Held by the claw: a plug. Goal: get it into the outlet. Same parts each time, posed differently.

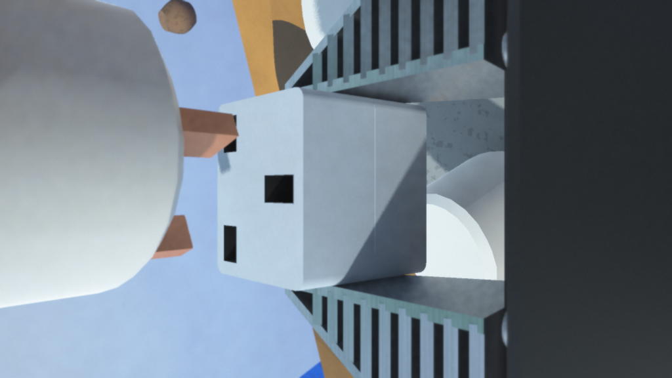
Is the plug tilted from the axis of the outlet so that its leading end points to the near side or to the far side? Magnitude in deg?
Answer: far side, 9°

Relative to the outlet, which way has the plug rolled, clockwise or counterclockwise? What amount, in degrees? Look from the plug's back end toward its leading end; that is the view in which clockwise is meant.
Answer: counterclockwise, 24°

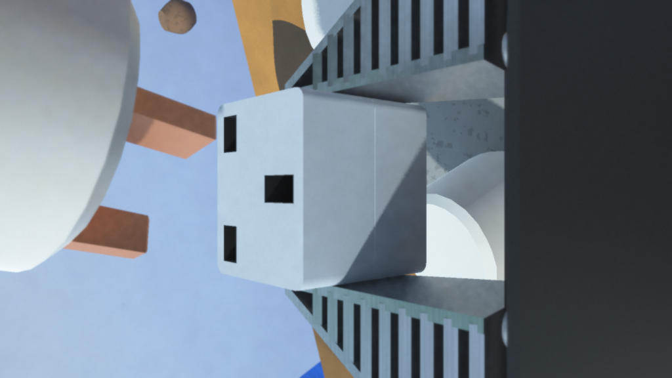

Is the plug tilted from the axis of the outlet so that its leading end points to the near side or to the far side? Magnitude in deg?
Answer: far side, 3°

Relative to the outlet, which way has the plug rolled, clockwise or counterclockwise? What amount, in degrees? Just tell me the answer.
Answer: counterclockwise, 19°

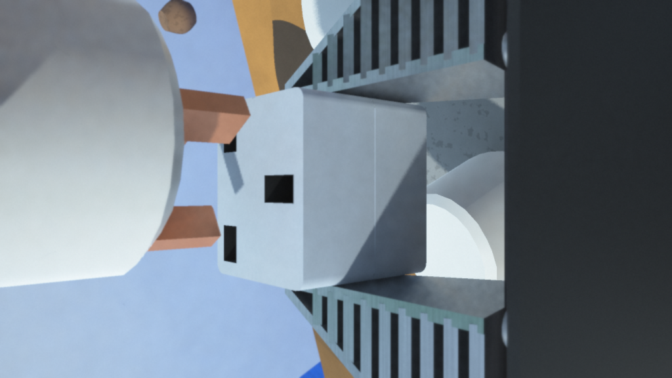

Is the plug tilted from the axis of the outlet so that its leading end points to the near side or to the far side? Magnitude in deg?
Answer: 0°

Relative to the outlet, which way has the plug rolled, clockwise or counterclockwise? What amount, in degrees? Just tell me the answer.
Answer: counterclockwise, 31°

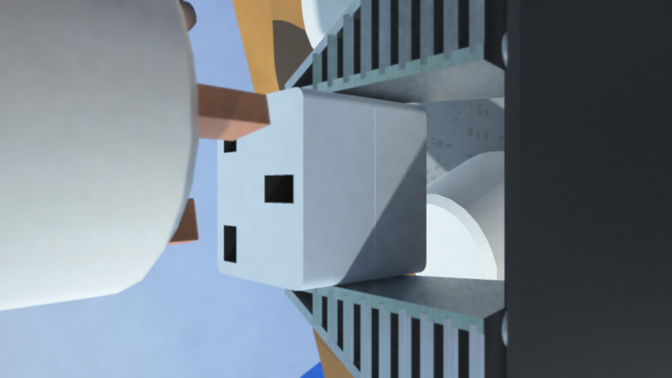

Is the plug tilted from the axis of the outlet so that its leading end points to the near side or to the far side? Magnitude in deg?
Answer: far side, 7°

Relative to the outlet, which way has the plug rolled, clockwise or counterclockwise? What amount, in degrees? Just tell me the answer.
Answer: counterclockwise, 12°

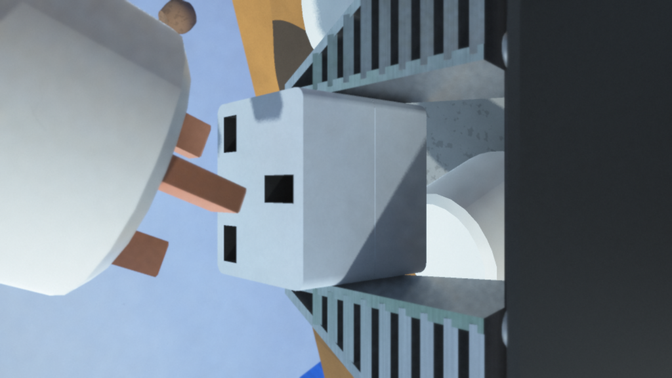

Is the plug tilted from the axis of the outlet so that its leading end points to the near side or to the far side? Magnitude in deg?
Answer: far side, 1°

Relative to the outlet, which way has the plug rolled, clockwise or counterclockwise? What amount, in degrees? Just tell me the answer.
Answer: 0°

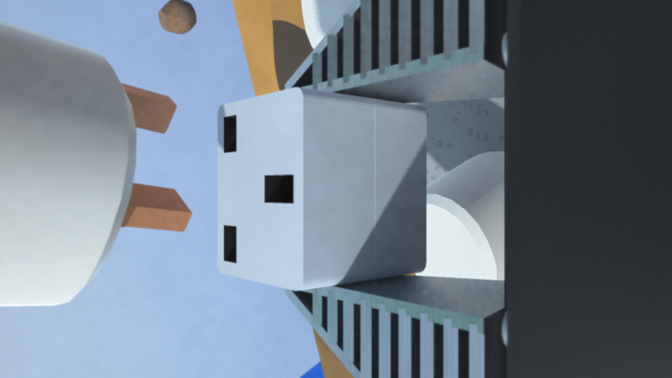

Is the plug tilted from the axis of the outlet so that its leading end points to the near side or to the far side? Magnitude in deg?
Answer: far side, 6°

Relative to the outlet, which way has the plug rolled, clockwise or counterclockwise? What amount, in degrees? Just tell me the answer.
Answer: clockwise, 31°

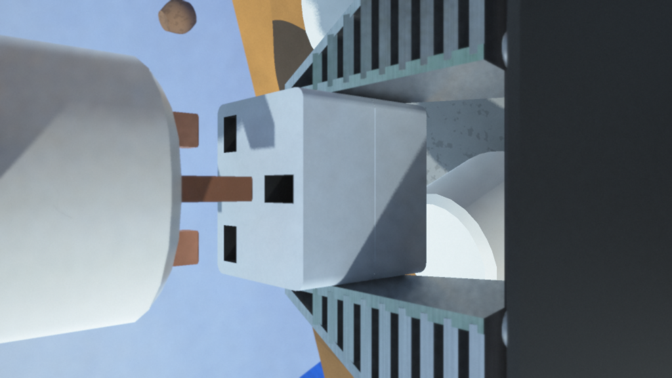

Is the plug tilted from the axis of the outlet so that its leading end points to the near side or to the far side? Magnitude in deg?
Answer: 0°

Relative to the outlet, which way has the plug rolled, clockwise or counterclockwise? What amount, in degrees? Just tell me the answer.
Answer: 0°

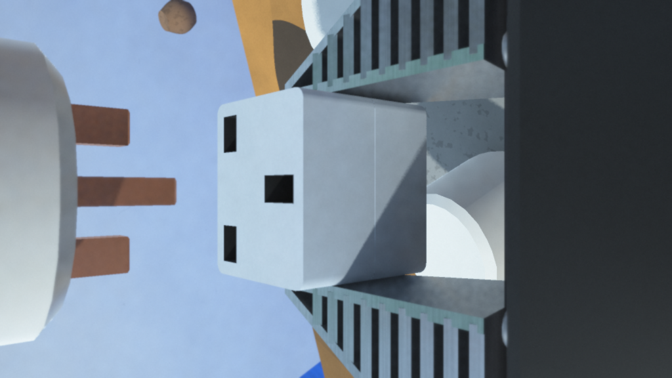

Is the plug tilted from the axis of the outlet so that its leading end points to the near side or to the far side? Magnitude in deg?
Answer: 0°

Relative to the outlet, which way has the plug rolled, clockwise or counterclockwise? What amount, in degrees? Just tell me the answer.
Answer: 0°
